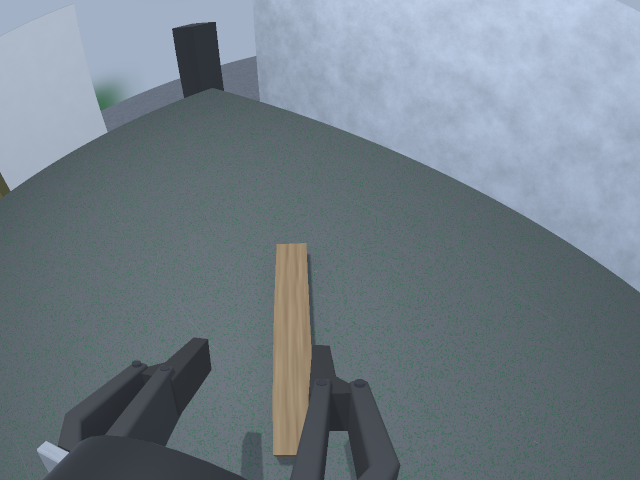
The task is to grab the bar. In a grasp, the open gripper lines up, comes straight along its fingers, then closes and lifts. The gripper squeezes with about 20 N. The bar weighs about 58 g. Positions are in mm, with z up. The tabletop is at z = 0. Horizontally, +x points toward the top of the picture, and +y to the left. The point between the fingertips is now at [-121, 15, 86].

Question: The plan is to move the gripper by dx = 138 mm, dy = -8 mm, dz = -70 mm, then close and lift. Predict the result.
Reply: It's held firmly, and lifts cleanly.

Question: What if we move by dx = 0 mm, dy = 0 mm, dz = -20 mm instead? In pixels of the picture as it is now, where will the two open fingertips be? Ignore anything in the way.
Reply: [219, 367] and [312, 373]

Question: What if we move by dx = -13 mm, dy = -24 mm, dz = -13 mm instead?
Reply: [253, 386] and [356, 390]

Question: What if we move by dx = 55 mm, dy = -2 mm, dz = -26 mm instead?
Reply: [237, 300] and [316, 302]

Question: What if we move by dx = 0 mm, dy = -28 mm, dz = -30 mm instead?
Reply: [265, 376] and [357, 378]

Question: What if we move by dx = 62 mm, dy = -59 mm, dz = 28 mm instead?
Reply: [316, 240] and [411, 241]

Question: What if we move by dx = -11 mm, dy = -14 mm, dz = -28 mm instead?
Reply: [241, 390] and [335, 394]

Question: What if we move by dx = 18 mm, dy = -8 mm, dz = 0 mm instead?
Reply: [228, 328] and [326, 332]
